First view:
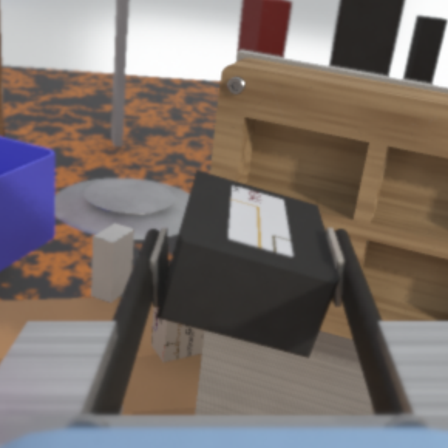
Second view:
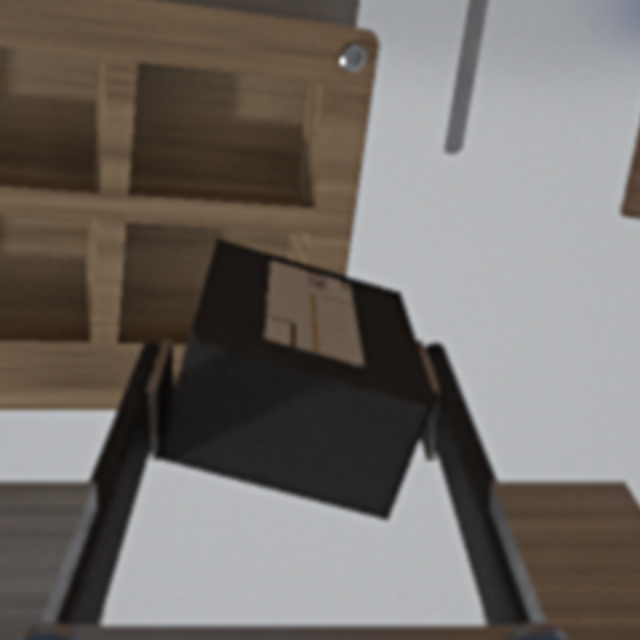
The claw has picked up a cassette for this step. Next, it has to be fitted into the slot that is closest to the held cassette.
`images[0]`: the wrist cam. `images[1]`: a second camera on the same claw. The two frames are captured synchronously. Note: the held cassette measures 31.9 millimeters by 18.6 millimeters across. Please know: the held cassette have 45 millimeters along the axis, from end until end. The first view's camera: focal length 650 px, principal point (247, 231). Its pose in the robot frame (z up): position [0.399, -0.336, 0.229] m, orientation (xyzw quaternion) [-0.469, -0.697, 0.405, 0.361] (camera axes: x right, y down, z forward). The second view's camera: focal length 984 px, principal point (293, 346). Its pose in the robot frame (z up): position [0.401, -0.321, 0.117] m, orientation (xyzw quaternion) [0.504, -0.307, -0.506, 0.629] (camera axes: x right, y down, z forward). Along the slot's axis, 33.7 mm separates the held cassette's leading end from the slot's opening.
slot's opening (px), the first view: (299, 168)
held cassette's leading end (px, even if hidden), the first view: (246, 219)
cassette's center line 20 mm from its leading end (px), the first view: (246, 249)
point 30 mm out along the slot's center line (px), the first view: (272, 201)
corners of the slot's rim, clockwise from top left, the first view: (244, 116), (369, 142), (353, 220), (235, 192)
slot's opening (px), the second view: (215, 287)
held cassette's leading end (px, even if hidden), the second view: (293, 314)
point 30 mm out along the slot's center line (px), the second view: (255, 335)
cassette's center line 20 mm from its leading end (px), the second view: (293, 358)
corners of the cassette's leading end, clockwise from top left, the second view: (221, 243), (393, 293), (362, 381), (195, 334)
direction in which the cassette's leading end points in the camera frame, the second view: [0.00, -0.36, 0.93]
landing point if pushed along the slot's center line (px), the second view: (243, 264)
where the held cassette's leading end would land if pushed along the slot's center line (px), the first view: (280, 181)
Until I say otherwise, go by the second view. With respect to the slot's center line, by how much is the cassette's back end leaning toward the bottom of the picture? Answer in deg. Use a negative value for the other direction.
1.1
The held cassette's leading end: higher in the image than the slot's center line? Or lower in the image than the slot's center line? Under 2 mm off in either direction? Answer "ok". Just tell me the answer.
higher
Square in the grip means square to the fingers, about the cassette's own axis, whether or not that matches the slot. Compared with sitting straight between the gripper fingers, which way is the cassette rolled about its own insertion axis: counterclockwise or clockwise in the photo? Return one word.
clockwise
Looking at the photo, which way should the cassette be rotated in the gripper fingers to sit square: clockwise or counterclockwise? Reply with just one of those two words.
counterclockwise
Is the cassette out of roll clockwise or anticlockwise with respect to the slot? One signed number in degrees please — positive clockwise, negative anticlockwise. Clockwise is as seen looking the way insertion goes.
9.3
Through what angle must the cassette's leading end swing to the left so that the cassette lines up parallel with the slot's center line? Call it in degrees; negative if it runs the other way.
17.4
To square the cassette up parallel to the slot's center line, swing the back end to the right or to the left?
right
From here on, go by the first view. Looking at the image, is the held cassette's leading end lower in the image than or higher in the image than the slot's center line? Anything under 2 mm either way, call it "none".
lower
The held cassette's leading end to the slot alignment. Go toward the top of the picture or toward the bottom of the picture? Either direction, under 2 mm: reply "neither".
up
